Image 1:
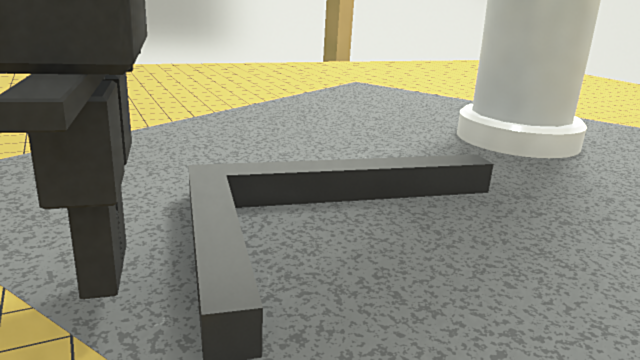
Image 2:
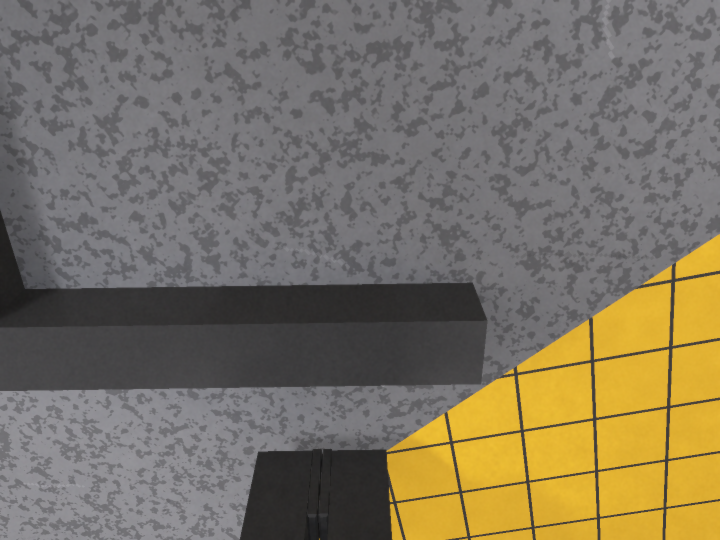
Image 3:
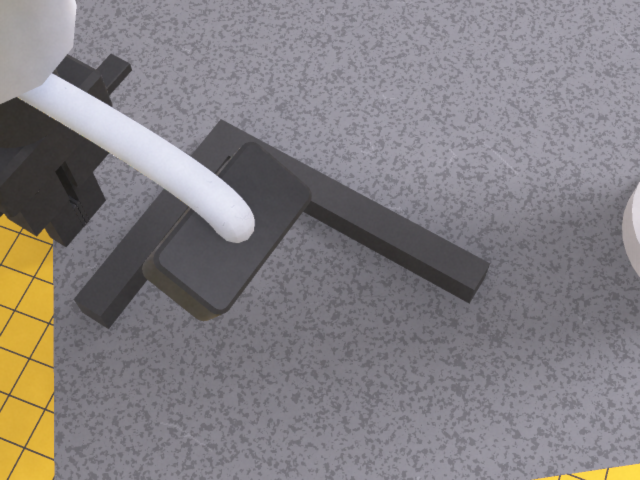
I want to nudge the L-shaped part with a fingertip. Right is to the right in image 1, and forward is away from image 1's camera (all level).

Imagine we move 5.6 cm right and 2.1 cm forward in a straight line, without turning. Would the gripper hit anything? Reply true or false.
true
